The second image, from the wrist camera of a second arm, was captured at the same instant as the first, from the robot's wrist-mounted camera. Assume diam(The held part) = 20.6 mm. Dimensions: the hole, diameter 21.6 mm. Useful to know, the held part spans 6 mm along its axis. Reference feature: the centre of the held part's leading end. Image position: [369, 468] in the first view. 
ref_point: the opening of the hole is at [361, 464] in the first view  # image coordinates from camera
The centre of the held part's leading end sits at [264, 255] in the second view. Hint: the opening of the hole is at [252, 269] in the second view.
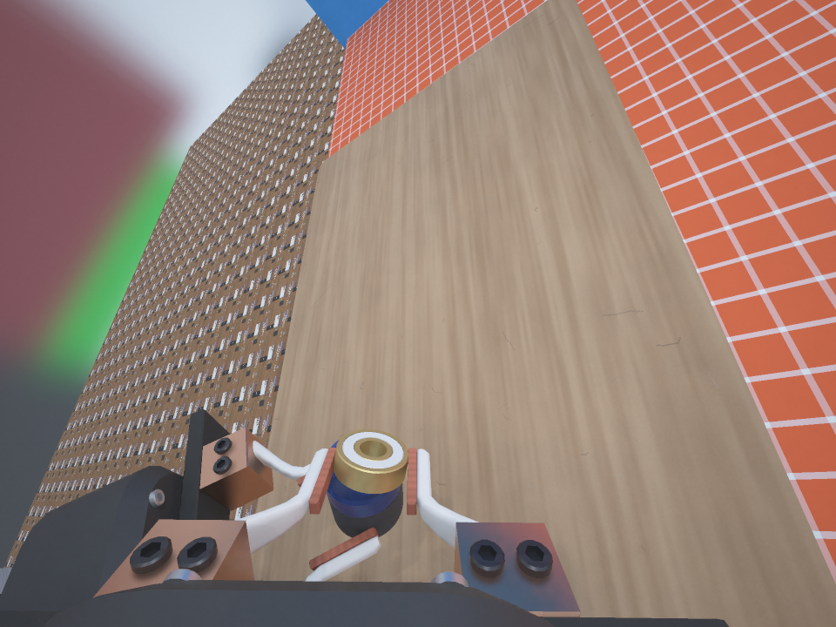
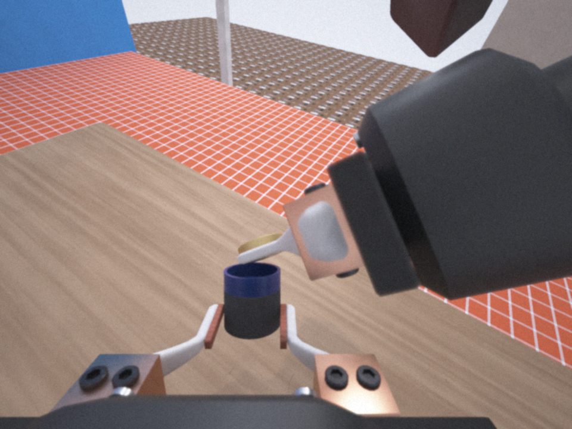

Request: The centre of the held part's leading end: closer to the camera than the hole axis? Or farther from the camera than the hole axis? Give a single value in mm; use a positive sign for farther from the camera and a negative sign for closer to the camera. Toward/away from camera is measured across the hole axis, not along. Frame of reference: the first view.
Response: -4.9
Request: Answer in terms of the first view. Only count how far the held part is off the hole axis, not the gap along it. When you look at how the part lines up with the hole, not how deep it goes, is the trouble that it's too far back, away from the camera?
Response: No
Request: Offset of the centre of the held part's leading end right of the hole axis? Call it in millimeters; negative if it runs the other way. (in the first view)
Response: 2.1
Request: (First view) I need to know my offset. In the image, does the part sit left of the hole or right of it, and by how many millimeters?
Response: Right of it, 2.1 mm
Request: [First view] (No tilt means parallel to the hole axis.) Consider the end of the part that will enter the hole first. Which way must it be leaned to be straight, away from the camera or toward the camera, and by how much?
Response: Away from the camera, 23°
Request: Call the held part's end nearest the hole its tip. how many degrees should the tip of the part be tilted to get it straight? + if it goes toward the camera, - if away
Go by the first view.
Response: -23°
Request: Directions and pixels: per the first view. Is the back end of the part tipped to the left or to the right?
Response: right
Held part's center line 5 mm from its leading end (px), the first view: [372, 452]
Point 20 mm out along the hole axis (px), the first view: [355, 425]
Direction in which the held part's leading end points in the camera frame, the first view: [-0.18, 0.97, 0.19]
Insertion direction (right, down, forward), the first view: [0.01, 0.80, 0.60]
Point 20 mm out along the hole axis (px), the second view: [252, 222]
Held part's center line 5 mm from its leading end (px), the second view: [261, 244]
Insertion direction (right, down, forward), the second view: [0.00, 1.00, 0.06]
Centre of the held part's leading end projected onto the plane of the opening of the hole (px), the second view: [264, 268]
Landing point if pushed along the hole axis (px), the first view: [371, 478]
